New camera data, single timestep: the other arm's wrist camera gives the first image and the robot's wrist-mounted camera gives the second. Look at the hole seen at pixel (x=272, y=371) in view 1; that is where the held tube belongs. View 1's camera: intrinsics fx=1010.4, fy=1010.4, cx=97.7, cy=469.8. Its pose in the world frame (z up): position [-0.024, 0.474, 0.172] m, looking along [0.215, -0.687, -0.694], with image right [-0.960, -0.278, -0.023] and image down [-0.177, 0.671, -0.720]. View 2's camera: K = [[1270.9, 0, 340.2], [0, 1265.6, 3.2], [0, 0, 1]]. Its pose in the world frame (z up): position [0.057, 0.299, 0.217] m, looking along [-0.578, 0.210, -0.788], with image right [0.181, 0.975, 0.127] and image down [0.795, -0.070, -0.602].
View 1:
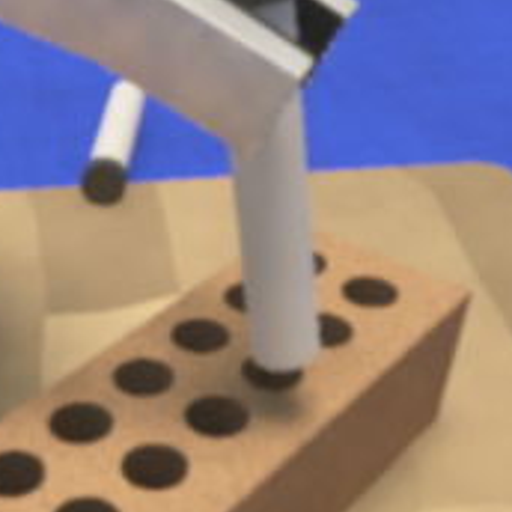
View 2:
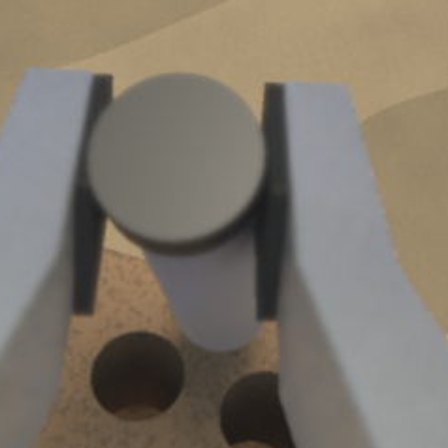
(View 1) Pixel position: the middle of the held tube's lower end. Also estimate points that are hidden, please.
(286, 356)

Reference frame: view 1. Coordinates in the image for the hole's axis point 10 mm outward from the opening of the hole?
(277, 331)

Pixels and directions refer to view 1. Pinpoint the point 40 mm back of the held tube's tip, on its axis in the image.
(266, 147)

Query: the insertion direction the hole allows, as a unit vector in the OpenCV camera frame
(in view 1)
[0.02, 0.72, 0.69]

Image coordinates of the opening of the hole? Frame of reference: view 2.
(138, 375)

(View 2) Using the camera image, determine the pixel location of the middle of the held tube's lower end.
(222, 305)

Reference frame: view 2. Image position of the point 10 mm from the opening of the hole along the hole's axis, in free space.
(138, 347)

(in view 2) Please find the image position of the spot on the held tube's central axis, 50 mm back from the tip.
(194, 212)

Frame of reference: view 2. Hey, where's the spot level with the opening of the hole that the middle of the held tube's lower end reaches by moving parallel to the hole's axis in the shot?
(217, 343)

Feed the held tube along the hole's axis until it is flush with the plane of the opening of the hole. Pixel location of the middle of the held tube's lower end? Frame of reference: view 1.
(279, 409)

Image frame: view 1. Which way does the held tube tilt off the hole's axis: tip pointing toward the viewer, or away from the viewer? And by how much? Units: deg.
Toward, 9.0°

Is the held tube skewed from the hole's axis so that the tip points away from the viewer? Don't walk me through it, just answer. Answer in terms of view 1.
No

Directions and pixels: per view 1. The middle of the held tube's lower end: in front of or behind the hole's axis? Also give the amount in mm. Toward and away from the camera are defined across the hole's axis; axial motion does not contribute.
In front, 12 mm

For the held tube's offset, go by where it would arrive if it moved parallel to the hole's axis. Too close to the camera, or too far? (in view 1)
Too close.

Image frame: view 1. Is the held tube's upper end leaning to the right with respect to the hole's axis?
No

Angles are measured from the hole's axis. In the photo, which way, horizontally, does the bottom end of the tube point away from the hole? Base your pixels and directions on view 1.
Right

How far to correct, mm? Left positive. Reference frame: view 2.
11 mm

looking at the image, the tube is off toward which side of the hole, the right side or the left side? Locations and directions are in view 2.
the right side
